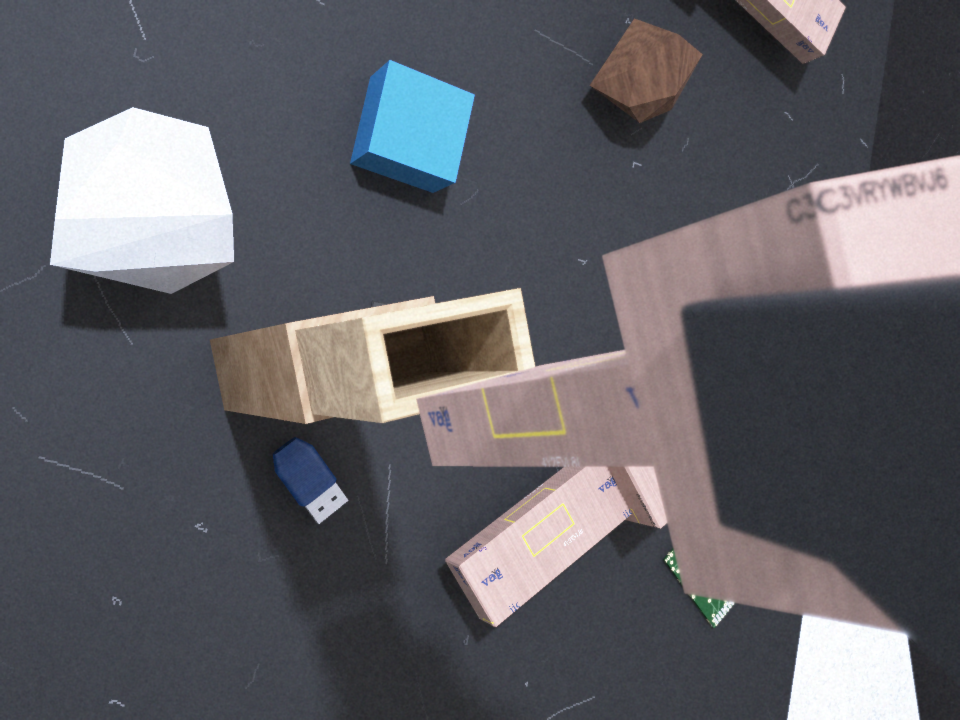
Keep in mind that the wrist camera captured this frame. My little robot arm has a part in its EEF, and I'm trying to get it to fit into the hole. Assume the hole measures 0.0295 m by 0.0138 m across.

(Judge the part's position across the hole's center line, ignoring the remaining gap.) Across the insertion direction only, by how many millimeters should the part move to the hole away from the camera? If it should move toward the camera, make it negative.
-1 mm
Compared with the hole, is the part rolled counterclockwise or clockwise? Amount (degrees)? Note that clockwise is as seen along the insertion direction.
Counterclockwise, 1°
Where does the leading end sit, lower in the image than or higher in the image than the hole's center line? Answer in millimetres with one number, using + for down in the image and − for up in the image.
13
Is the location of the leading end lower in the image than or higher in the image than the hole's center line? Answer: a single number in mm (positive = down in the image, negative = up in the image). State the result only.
13
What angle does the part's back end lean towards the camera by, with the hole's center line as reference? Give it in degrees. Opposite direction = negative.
-1
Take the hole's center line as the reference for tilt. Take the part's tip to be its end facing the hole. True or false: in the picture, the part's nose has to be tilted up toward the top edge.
True
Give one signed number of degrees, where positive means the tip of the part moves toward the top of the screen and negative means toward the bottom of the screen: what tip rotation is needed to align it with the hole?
5
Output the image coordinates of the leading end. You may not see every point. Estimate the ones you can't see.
(487, 414)
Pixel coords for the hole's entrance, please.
(454, 353)
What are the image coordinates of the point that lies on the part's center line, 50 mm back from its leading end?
(641, 397)
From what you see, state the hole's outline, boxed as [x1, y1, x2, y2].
[384, 309, 520, 399]
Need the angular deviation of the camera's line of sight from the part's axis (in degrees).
28°
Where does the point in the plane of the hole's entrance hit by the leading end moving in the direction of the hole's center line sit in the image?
(459, 411)
